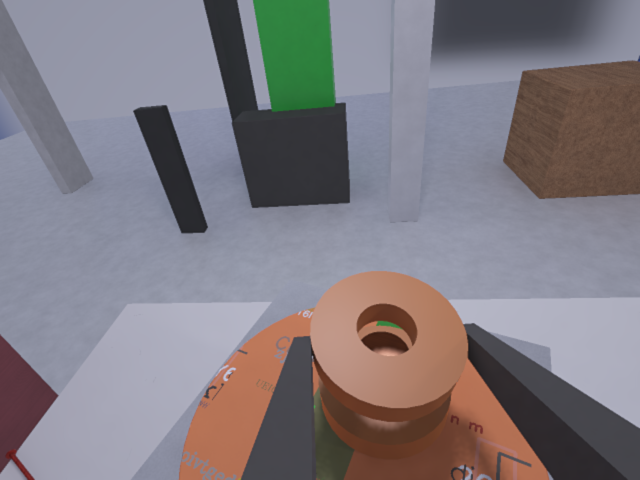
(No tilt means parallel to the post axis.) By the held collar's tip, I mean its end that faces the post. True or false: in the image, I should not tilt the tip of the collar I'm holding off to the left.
True
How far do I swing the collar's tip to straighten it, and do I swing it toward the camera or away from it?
8°, toward the camera
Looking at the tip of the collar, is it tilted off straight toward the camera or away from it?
Away
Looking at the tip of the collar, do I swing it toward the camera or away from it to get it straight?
Toward
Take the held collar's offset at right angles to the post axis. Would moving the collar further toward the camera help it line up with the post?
No
